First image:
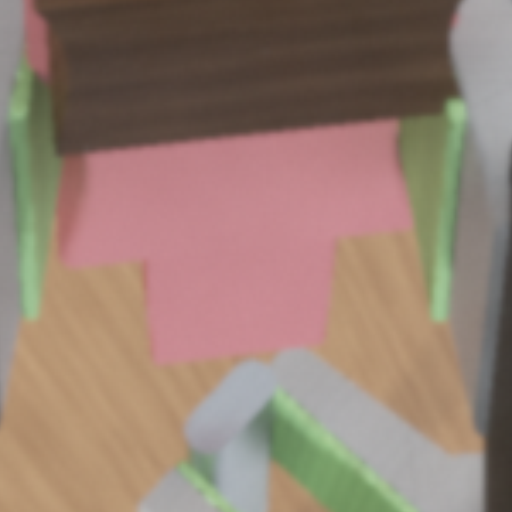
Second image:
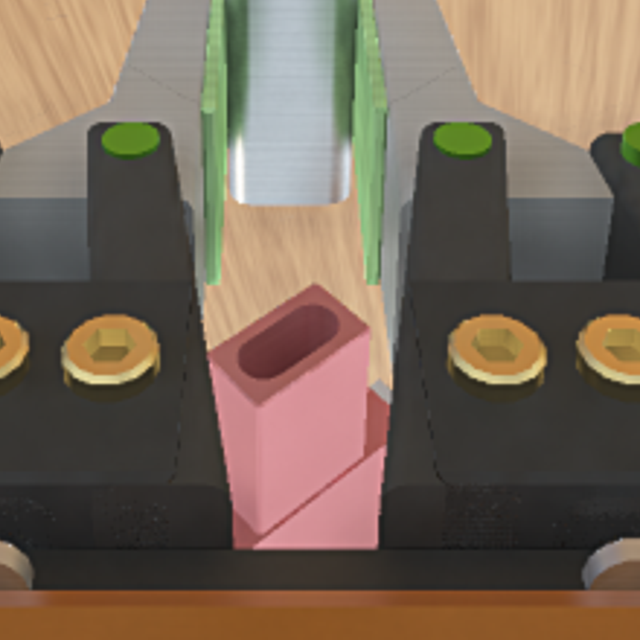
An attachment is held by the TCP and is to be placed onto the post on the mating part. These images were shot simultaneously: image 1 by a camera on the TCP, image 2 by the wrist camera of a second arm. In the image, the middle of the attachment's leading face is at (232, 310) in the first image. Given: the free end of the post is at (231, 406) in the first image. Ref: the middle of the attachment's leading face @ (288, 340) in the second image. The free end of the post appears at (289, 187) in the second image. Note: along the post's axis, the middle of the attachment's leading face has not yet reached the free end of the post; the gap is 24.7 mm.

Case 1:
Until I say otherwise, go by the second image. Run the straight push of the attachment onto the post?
Not yet. Turn the attachment 40.6° counterclockwise, as seen from its rear end. Then push it straight on.
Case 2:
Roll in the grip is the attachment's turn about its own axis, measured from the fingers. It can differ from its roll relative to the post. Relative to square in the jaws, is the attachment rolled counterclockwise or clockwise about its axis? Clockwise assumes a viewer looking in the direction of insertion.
counterclockwise
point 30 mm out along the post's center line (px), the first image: (233, 287)
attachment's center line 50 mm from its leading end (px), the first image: (237, 29)
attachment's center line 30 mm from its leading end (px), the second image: (287, 496)
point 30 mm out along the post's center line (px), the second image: (288, 370)
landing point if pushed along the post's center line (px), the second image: (290, 187)
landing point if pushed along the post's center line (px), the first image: (230, 406)
